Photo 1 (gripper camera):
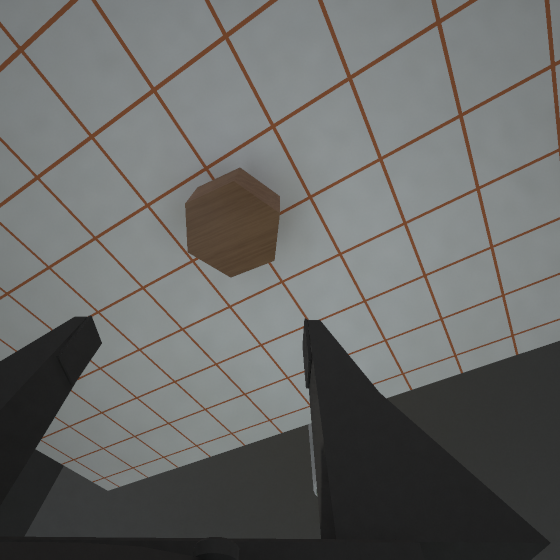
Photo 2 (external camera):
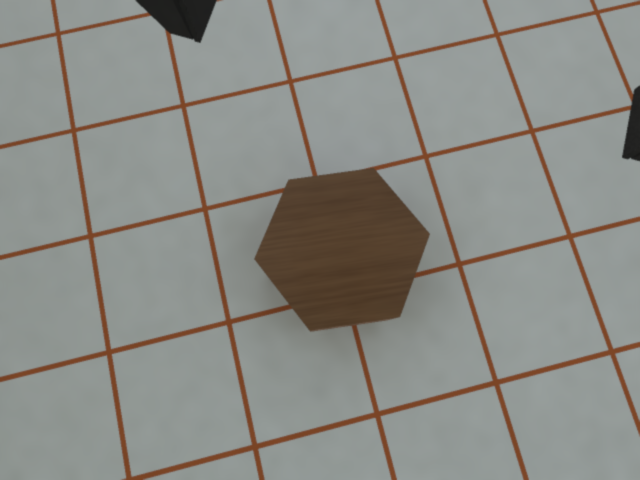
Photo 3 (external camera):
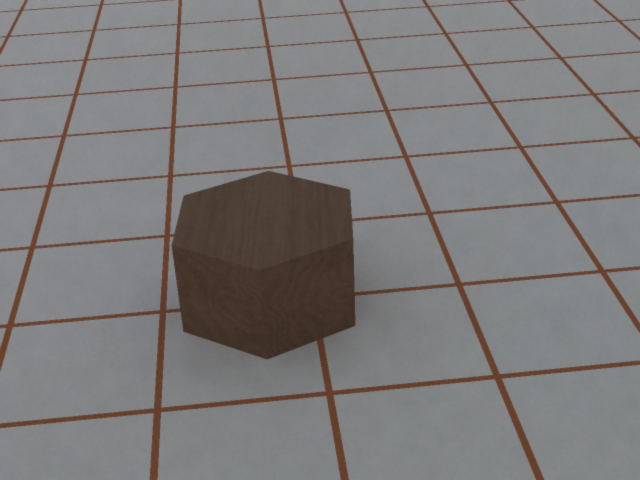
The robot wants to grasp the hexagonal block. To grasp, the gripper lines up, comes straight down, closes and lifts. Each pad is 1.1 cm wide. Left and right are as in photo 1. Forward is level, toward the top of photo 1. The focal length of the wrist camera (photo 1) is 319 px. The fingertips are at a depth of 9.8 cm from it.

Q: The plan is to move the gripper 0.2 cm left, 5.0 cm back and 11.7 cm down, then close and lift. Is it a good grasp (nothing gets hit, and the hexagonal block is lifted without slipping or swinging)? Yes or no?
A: No

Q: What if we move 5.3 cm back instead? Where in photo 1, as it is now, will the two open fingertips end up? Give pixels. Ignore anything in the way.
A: (138, 432) and (298, 434)

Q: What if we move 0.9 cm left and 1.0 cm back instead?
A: (79, 353) and (274, 356)

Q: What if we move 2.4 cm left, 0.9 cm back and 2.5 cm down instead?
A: (74, 304) and (237, 306)

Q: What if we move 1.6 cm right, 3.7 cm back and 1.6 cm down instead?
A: (182, 372) and (336, 374)

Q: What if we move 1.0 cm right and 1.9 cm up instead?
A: (99, 380) and (346, 383)

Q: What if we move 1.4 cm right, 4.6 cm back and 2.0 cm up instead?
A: (154, 476) and (345, 478)

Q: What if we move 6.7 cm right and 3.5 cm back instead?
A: (310, 402) and (481, 405)
